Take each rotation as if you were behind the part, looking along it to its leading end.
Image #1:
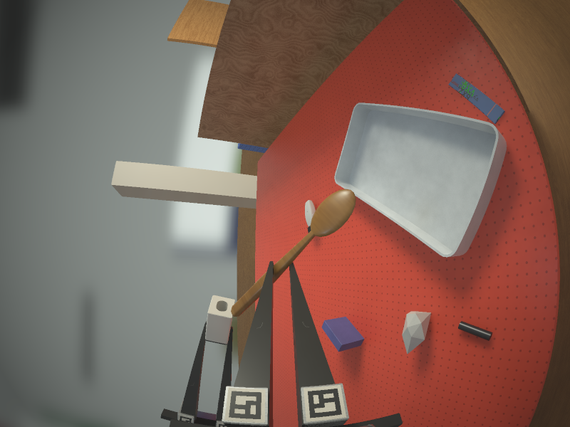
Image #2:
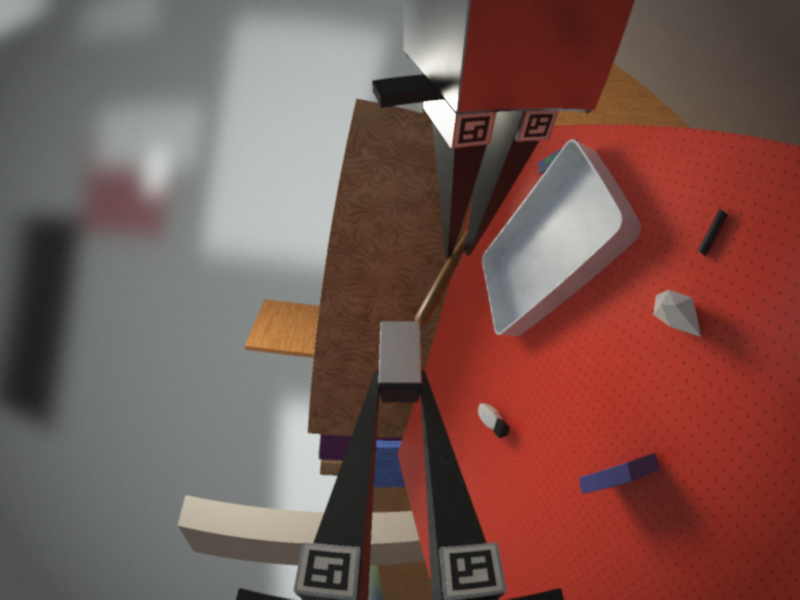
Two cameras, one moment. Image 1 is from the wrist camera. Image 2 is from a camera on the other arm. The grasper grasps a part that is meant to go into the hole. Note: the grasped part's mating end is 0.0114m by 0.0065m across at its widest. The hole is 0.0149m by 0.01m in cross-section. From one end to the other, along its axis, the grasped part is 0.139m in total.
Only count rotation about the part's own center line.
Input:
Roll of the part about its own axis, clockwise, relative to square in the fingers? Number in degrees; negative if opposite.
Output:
-34
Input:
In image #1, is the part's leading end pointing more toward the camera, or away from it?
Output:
Away
